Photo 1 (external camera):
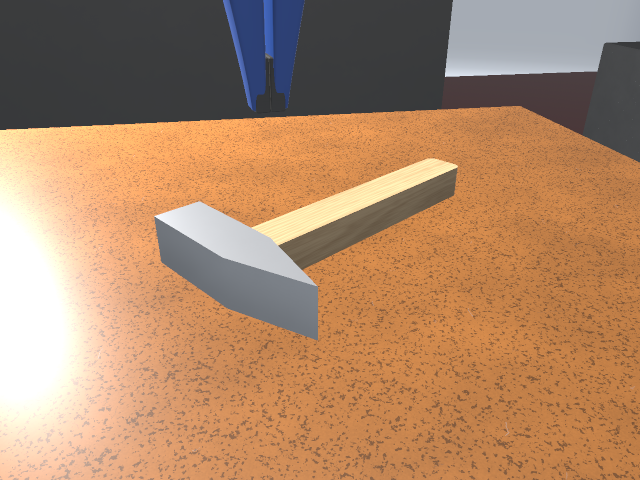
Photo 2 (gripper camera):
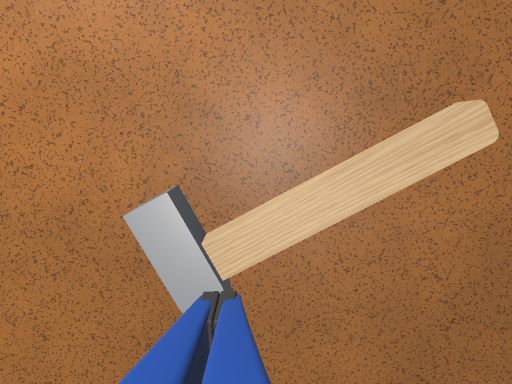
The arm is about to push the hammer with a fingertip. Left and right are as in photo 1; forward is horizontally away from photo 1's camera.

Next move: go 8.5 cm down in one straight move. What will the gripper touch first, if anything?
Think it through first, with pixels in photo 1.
Path of the gripper's tip: (267, 108) to (275, 272)
Height above the table: 8.2 cm to -0.2 cm
After 6.3 cm, a finger hits the hammer at (277, 238).
Answer: The hammer
